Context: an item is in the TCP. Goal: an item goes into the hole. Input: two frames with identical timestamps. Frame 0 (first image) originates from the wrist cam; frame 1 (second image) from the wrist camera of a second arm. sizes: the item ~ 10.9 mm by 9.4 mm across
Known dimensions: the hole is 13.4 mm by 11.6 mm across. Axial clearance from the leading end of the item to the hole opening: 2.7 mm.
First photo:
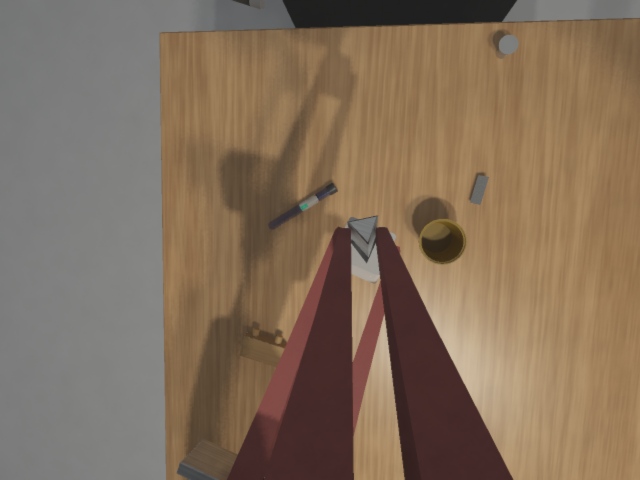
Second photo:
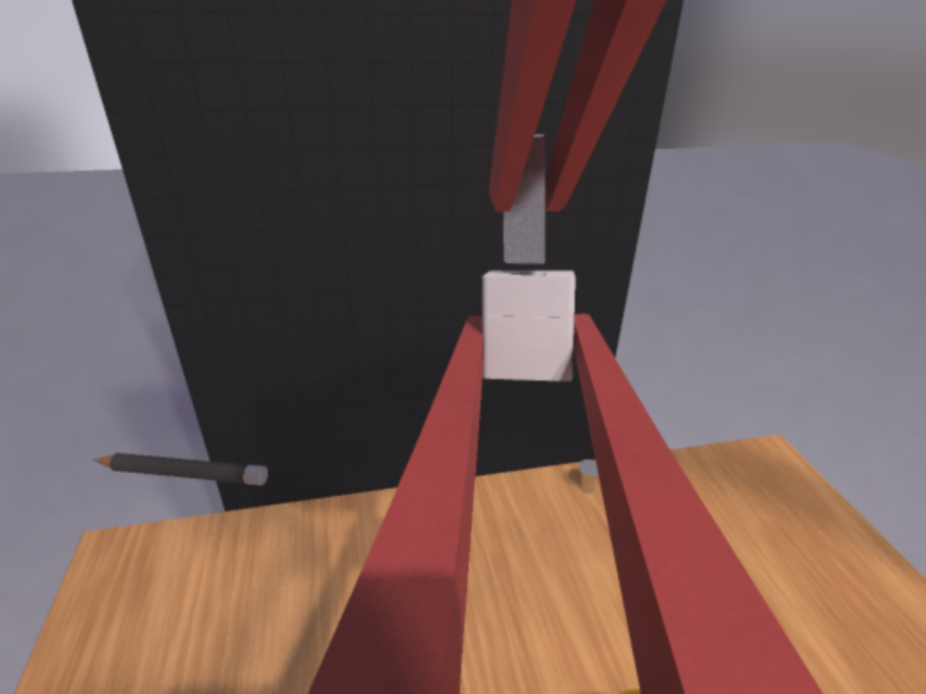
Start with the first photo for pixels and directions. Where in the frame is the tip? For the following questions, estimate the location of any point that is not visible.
(365, 242)
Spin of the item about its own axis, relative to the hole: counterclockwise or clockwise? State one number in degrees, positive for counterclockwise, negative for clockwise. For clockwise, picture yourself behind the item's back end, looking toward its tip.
+5
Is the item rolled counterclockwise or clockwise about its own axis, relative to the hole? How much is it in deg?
counterclockwise, 5°
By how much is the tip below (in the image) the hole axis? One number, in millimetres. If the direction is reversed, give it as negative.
-0.5
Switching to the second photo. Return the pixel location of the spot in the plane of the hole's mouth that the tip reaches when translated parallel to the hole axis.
(530, 273)
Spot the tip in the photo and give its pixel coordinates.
(530, 262)
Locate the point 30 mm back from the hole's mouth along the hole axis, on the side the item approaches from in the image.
(531, 143)
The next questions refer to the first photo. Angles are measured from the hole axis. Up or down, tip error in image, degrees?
Up 3°
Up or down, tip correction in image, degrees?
Down 3°
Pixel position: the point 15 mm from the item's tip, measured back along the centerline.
(364, 235)
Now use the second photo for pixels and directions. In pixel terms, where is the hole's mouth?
(529, 273)
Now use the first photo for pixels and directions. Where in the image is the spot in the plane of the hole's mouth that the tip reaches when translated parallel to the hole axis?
(365, 244)
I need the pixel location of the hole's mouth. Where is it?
(364, 245)
